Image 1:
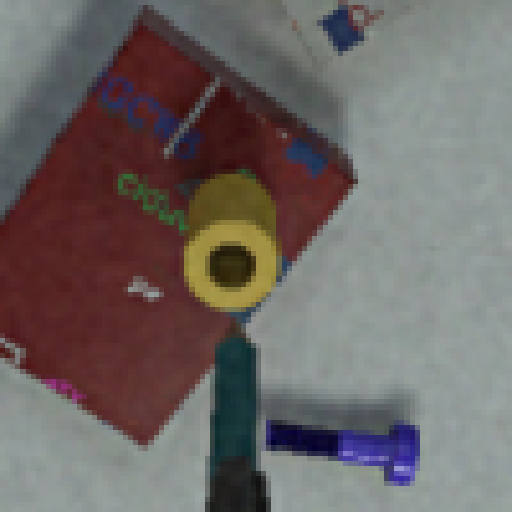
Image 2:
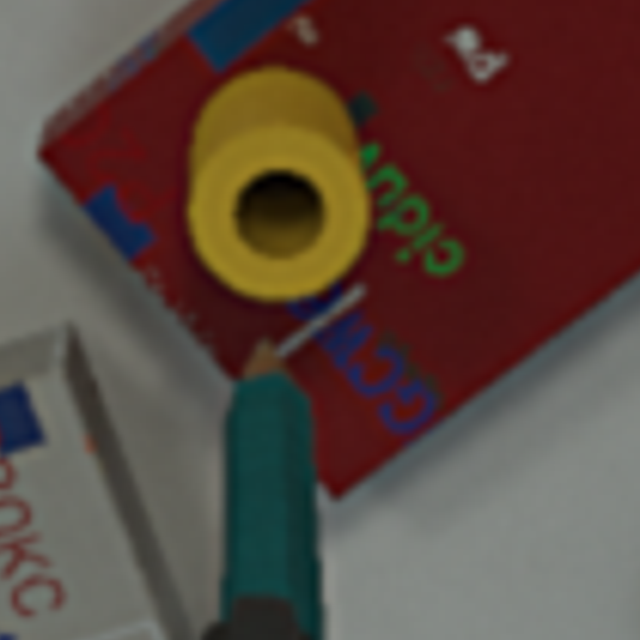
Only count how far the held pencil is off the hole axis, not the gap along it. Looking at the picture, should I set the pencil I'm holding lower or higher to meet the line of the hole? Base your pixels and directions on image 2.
higher
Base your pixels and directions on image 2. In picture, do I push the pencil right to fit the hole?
Yes
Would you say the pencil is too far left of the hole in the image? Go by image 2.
Yes
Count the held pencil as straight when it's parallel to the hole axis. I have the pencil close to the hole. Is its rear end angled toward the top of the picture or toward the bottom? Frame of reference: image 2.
Bottom
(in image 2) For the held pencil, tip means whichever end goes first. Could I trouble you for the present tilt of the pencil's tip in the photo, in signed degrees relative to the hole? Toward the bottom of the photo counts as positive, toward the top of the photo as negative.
-3°
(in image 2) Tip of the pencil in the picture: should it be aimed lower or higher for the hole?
lower
